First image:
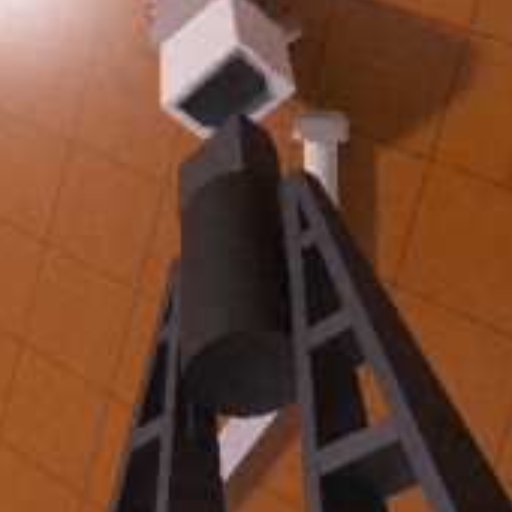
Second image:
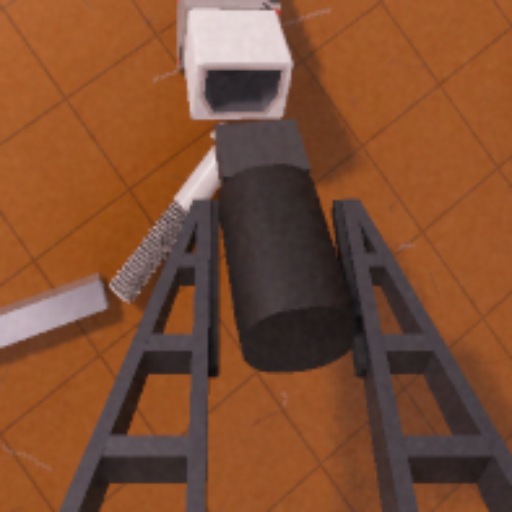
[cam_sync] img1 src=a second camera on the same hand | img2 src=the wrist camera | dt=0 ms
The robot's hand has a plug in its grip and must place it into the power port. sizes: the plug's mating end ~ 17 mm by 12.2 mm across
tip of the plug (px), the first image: [231, 154]
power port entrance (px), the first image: [228, 98]
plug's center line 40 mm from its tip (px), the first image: [246, 344]
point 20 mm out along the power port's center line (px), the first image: [236, 165]
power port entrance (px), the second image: [241, 91]
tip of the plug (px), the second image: [254, 143]
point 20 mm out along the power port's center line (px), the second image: [255, 154]
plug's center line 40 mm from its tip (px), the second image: [293, 313]
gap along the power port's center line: 18 mm
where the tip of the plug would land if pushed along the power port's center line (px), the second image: [241, 88]
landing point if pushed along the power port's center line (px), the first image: [224, 95]
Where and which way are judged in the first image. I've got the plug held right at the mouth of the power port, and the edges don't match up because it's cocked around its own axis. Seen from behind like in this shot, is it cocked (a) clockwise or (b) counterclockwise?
b
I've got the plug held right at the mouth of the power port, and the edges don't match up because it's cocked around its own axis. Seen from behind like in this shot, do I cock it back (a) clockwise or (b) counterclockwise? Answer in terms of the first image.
a
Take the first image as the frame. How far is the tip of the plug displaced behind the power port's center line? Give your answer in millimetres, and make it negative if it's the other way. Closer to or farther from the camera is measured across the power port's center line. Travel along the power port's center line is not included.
-1
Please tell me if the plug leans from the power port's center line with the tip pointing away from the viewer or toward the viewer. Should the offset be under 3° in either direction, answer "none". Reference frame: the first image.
none
